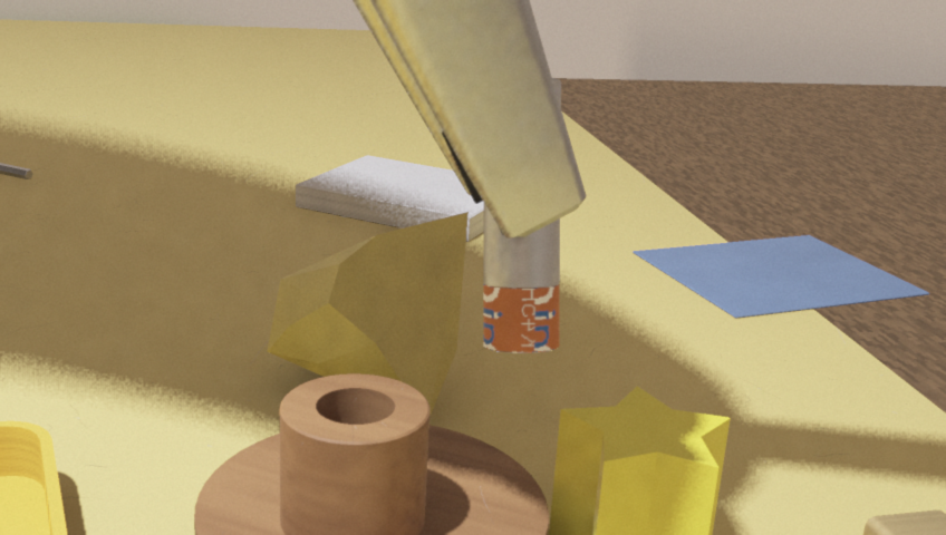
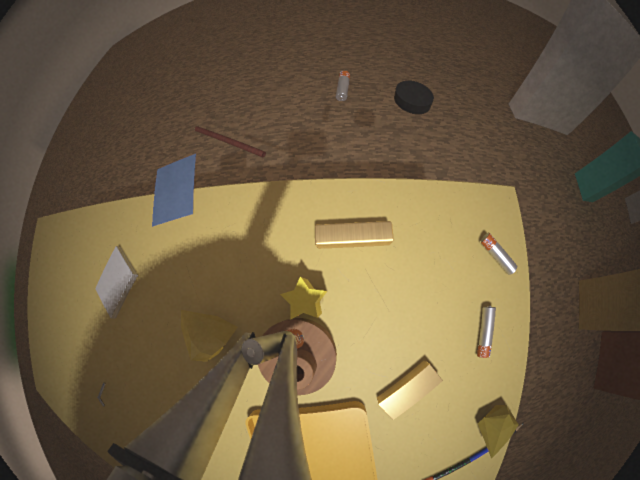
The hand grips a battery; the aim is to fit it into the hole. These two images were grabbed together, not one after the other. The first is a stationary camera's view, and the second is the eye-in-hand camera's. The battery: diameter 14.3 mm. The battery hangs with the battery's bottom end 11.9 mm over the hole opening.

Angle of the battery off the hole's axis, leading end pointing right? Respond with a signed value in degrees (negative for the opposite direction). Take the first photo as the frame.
3

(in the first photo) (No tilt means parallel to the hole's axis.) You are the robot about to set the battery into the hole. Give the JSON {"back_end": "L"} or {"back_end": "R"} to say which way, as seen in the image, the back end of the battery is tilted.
{"back_end": "L"}

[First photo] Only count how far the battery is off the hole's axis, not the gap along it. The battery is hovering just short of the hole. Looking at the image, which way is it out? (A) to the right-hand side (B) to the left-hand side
A

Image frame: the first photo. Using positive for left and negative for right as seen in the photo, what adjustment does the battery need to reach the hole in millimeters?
+31 mm

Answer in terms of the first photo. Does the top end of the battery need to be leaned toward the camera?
Yes

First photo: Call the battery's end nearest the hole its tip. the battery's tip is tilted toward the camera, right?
yes

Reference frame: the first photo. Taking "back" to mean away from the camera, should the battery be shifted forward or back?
forward

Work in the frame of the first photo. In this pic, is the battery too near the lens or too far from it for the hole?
Too far
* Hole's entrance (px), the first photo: [355, 405]
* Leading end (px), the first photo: [521, 347]
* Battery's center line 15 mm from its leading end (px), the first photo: [521, 268]
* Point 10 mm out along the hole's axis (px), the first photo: [356, 357]
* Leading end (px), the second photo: [295, 338]
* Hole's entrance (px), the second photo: [294, 373]
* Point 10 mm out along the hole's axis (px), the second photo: [292, 377]
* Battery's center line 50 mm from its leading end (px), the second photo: [251, 352]
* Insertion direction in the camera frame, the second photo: [0.12, 0.23, 0.97]
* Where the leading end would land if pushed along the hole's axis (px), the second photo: [298, 335]
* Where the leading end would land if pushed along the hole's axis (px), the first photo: [516, 404]

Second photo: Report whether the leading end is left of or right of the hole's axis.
Right
